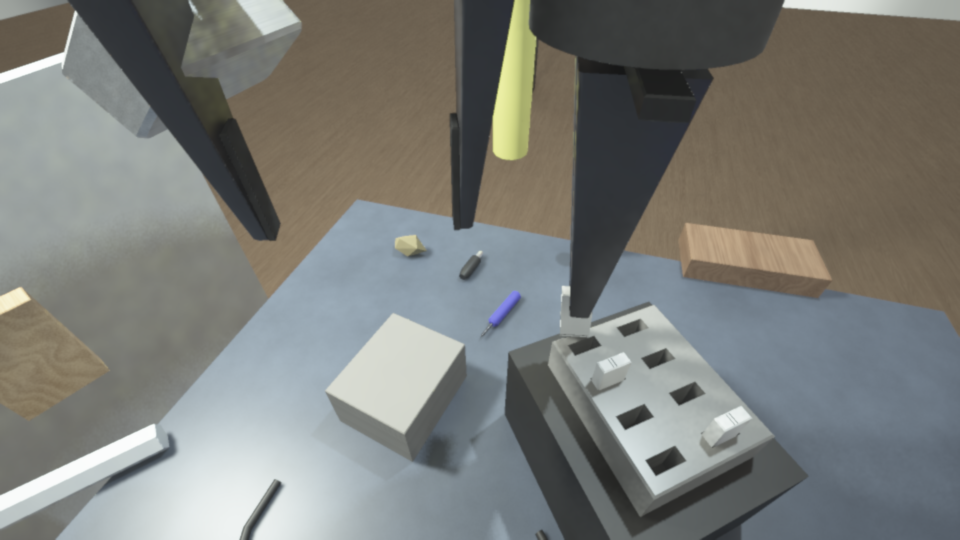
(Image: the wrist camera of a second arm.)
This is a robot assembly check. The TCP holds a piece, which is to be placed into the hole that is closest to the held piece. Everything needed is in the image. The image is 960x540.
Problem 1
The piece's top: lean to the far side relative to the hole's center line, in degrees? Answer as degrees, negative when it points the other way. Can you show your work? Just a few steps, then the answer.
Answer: Tip at (574, 332)
10 mm back along its center line: (575, 321)
If it were straight, that would be at (576, 320)
The difference has a component of 1.0 px to the near side
At about 1.44 px/mm, that's 1.0 / 1.44 = 0.7 mm
Its top leans asin(0.7 / 10) = 4° that way, so its tip points to the far side
=> -4

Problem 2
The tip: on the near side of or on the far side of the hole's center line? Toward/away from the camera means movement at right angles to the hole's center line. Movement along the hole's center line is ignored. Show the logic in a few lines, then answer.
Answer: Tip at (574, 332), hole at (584, 345)
Gap along the axis ≈ 0.9 mm
Pushed straight in, it lands at (573, 333)
Its miss has a component of 8.8 px to the far side
Scale that way ≈ 1.46 px/mm
Offset = 8.8 / 1.46 = 6.0 mm
=> far side

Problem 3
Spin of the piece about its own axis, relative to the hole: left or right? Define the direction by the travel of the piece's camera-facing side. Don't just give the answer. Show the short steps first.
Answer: Across its tip, its midline runs from (560, 331) to (587, 332)
Matched to the hole, that would run from (562, 337) to (585, 327)
So it's rolled about 30° left
=> left
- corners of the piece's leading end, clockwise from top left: (560, 327), (587, 329), (587, 336), (560, 335)
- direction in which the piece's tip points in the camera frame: [0.08, 0.68, 0.73]
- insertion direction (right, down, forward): [-0.01, 0.71, 0.70]
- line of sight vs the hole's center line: 37°
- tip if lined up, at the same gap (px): (585, 344)
